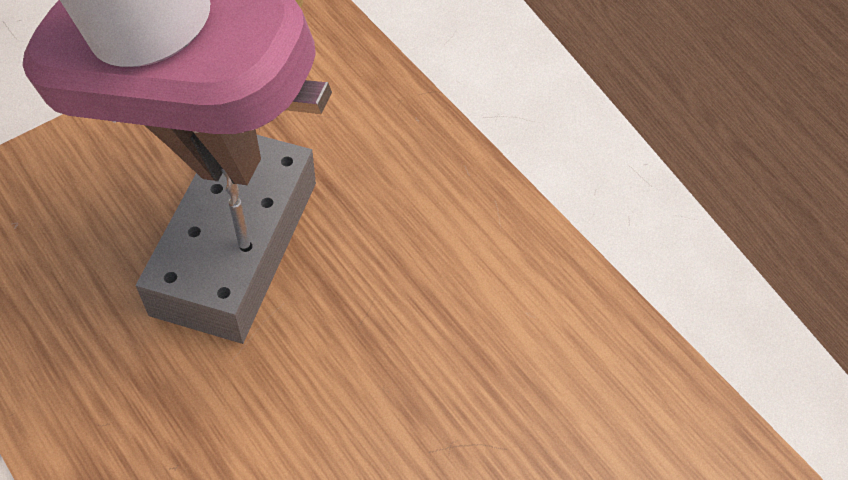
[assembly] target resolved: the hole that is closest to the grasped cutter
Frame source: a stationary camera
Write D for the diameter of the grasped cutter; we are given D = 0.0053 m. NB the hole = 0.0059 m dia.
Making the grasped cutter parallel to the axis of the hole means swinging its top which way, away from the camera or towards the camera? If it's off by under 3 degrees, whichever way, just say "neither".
neither
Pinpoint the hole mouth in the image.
[246, 246]
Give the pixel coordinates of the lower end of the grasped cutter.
[244, 244]
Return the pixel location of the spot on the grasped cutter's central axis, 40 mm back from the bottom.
[232, 192]
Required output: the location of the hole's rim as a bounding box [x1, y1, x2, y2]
[239, 240, 252, 252]
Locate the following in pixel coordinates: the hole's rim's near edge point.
[247, 251]
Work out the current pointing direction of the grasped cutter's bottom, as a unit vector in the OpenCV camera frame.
[-0.03, 0.54, 0.84]
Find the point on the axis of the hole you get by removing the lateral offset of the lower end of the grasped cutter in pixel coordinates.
[245, 245]
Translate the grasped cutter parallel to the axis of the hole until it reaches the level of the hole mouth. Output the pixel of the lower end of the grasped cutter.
[244, 245]
